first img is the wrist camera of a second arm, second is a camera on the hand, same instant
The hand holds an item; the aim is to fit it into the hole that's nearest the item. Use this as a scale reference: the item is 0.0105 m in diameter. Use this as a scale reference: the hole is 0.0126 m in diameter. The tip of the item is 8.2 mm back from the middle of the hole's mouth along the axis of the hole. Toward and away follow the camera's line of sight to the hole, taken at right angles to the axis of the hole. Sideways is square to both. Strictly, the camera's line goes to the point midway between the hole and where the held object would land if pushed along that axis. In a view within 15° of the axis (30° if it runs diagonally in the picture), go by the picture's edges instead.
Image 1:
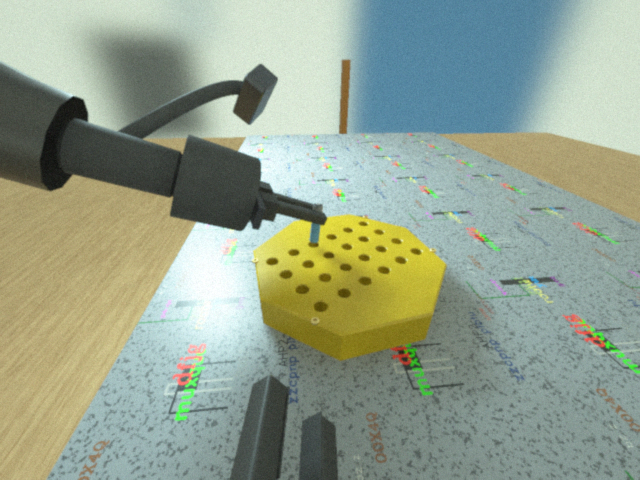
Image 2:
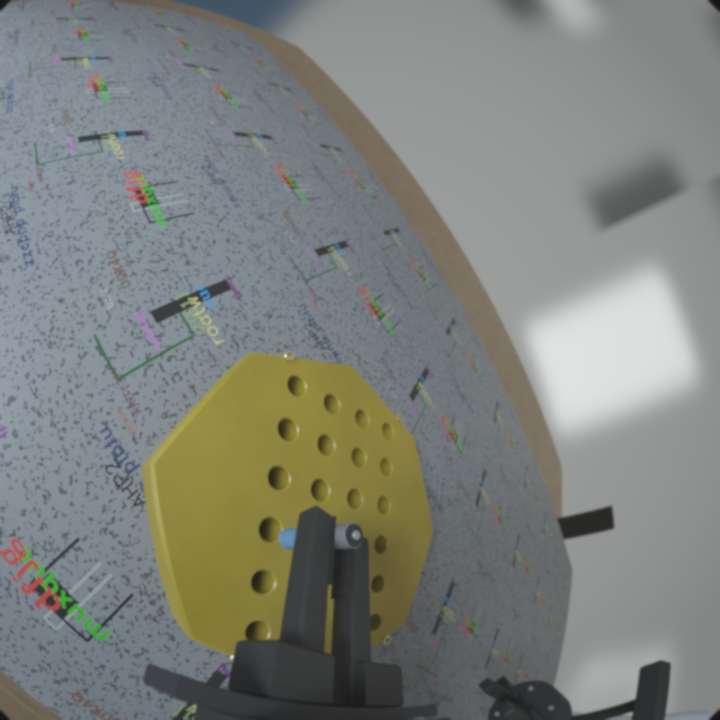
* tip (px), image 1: [314, 240]
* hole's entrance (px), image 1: [313, 244]
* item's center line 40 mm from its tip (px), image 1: [317, 208]
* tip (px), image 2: [287, 538]
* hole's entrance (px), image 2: [271, 530]
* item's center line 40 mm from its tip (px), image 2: [347, 535]
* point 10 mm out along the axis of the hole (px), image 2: [281, 531]
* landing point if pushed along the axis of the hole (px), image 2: [278, 537]
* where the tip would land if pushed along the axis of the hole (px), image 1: [314, 246]
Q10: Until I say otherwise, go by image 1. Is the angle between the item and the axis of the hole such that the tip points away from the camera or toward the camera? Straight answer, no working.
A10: toward
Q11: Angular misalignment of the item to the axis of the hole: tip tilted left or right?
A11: left
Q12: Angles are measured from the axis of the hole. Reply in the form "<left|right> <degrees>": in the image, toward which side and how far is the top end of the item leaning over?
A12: right 6
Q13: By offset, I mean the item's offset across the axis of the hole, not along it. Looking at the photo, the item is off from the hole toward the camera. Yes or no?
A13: Yes
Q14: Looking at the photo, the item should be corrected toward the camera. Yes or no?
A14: No
